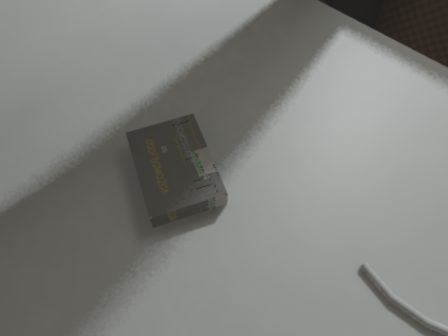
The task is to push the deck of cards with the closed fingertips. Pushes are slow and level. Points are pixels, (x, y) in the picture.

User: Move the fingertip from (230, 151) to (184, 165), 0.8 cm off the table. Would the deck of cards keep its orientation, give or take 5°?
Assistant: Yes.

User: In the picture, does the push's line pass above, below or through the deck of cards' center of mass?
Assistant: Through it

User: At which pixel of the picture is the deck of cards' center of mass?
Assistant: (174, 166)

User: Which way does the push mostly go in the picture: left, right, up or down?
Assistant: left
